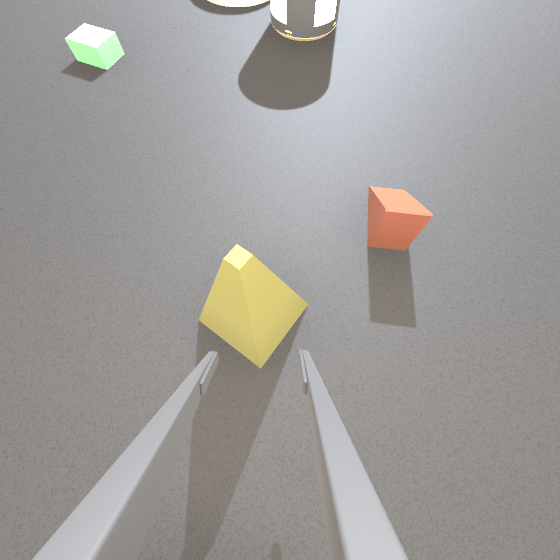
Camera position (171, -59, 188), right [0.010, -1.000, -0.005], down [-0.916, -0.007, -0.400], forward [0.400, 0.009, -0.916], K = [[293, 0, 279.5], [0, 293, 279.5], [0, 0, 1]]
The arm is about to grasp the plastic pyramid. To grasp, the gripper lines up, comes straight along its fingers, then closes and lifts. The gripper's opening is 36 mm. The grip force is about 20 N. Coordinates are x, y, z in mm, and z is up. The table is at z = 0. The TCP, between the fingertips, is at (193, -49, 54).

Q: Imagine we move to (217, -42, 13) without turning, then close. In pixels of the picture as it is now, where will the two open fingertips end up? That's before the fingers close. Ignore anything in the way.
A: (225, 326) and (284, 325)

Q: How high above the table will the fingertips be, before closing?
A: 13 mm

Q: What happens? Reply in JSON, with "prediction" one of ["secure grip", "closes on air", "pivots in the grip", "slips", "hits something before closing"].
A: {"prediction": "hits something before closing"}

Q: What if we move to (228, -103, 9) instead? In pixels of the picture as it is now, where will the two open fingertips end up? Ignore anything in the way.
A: (322, 311) and (379, 310)

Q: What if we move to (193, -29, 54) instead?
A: (175, 354) and (254, 353)

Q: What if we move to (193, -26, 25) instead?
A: (187, 364) and (253, 363)

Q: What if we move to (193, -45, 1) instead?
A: (229, 369) and (287, 368)

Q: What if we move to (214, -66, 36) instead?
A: (262, 321) and (329, 320)

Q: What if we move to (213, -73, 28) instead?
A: (274, 326) and (339, 325)

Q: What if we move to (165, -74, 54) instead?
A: (273, 424) and (361, 423)
